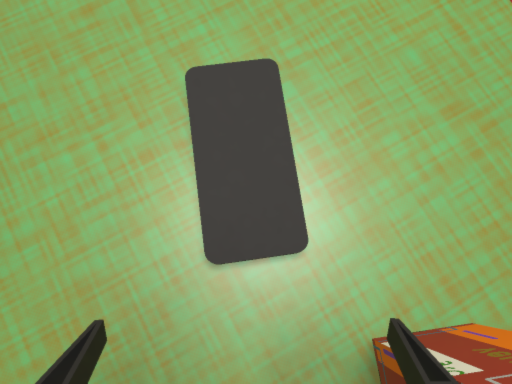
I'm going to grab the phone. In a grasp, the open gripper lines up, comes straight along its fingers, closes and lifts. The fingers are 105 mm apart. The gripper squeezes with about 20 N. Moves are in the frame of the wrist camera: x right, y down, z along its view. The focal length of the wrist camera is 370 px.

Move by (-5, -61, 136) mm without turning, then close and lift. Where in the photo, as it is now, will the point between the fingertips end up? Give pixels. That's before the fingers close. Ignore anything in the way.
(244, 179)

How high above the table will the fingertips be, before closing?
14 mm

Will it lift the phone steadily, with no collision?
No

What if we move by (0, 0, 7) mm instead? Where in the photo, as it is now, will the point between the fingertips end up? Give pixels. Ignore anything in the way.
(248, 322)

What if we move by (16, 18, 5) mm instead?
(290, 371)

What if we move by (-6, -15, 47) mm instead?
(237, 264)

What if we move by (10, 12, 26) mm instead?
(271, 334)

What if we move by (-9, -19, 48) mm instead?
(233, 255)

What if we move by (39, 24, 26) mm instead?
(336, 361)
